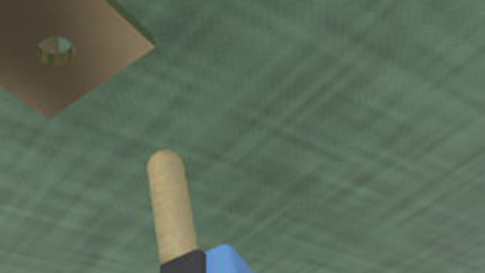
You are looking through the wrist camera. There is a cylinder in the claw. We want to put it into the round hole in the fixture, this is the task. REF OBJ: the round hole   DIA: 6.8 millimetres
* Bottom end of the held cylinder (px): (163, 154)
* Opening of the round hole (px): (55, 51)
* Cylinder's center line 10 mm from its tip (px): (171, 203)
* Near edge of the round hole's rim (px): (53, 37)
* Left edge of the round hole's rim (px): (36, 53)
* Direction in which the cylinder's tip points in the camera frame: [-0.10, -0.85, 0.52]
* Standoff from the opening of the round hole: 25.7 mm
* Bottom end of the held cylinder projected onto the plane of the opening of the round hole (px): (146, 44)
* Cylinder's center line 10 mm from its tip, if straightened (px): (171, 203)
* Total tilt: 0°
